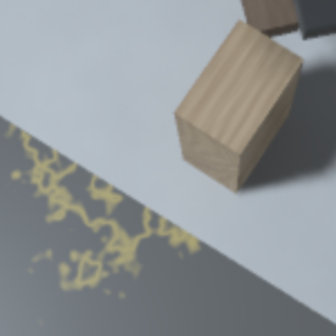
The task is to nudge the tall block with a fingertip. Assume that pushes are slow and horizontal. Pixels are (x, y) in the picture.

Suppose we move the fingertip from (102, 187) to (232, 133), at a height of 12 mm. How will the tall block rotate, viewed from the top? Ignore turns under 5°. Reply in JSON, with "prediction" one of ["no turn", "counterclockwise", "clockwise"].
{"prediction": "no turn"}

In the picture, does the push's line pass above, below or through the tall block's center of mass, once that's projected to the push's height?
Through it

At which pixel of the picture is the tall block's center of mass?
(237, 114)

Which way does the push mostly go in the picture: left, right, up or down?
right
